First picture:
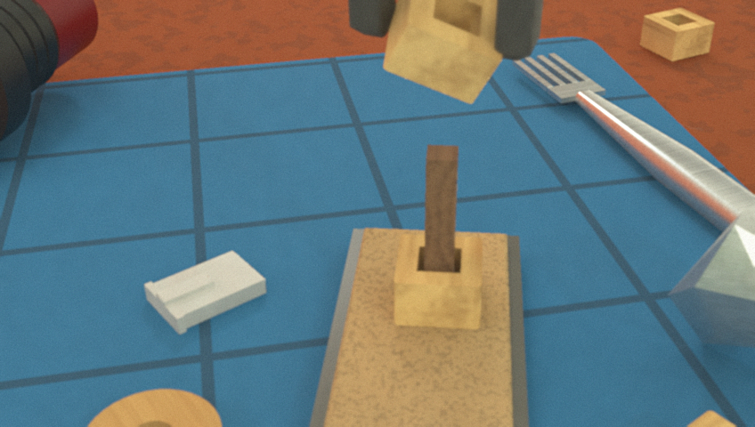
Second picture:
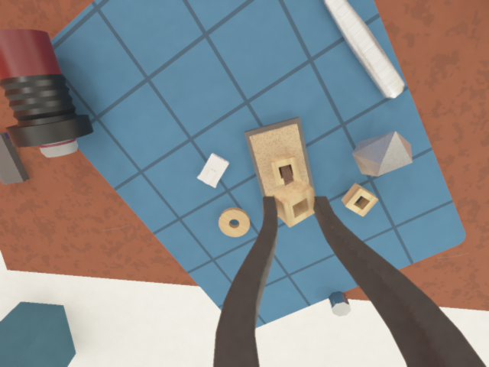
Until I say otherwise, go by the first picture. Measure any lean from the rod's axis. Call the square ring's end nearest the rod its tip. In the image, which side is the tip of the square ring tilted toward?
Left
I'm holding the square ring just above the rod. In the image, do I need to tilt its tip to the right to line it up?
Yes
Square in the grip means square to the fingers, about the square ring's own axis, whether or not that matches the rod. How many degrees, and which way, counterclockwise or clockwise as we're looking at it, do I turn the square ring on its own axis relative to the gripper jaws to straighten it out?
16 degrees clockwise
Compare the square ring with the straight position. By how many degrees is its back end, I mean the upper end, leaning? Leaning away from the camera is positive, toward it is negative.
-17°
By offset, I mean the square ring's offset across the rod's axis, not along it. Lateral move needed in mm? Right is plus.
2.8 mm
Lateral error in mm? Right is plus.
-2.8 mm
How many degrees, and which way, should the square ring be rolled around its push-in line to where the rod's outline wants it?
2° clockwise.
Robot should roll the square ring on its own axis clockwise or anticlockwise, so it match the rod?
clockwise
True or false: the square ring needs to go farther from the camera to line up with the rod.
False
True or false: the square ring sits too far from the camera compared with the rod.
True
